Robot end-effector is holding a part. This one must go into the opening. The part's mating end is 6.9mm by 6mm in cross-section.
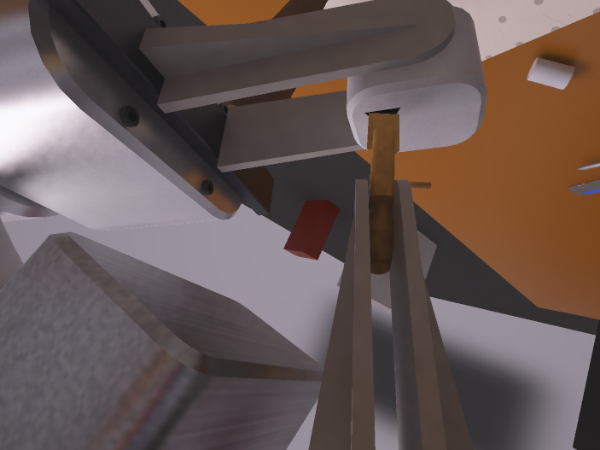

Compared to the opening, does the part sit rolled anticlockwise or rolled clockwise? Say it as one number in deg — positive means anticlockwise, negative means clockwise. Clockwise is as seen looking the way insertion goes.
-13

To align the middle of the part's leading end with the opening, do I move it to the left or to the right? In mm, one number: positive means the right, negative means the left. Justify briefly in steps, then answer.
Leading end at [383, 119], opening at [383, 117]
Gap along the axis ≈ 2.8 mm
Pushed straight in, it lands at [383, 109]
Its miss has a component of 0.4 px to the left
Scale that way ≈ 4.29 px/mm
Offset = 0.4 / 4.29 = 0.1 mm
Final answer: 0.1

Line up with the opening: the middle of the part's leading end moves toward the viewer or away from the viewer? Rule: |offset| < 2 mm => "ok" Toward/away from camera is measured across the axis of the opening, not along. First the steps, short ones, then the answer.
Leading end at [383, 119], opening at [383, 117]
Gap along the axis ≈ 2.8 mm
Pushed straight in, it lands at [383, 109]
Its miss has a component of 7.4 px toward the viewer
Scale that way ≈ 2.98 px/mm
Offset = 7.4 / 2.98 = 2.5 mm
Final answer: away

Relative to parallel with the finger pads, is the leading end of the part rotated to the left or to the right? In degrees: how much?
right, 3 degrees

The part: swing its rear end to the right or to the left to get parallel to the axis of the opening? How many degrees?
right, 3 degrees

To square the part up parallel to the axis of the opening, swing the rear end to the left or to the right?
right

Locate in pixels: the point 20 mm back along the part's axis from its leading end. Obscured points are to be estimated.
[380, 195]

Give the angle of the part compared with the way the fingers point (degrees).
9 degrees

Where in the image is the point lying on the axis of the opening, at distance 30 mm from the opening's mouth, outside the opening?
[387, 232]

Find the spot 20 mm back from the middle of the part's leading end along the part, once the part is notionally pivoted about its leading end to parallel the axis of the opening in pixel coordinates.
[385, 195]

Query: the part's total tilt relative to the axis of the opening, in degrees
3 degrees
